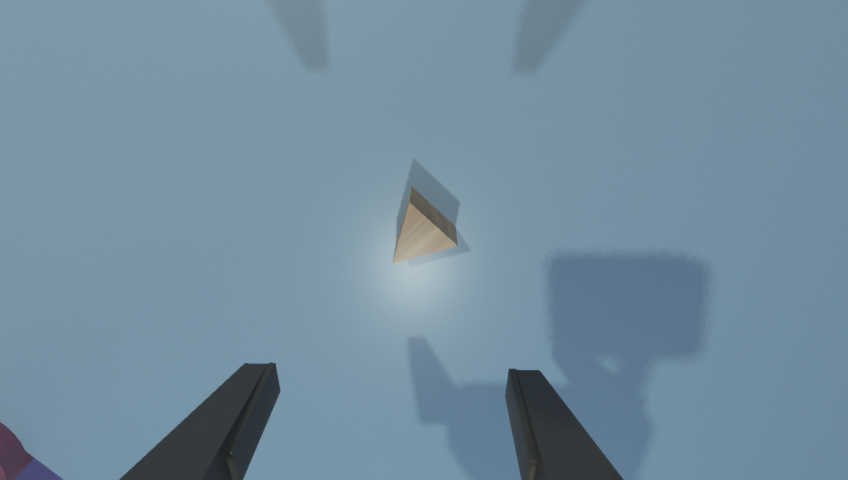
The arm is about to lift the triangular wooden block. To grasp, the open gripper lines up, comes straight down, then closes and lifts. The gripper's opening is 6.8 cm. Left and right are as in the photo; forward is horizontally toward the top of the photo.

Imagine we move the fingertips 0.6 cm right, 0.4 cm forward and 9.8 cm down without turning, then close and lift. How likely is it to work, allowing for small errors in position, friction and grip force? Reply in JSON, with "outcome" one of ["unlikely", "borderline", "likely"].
{"outcome": "borderline"}

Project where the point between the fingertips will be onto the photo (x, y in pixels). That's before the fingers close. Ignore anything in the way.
(420, 229)

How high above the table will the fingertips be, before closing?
1.5 cm

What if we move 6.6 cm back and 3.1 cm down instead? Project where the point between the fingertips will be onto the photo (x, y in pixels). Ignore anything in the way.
(403, 442)

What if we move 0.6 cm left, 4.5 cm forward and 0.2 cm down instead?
(365, 242)

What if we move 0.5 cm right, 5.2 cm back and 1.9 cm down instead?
(412, 442)

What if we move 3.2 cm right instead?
(500, 380)
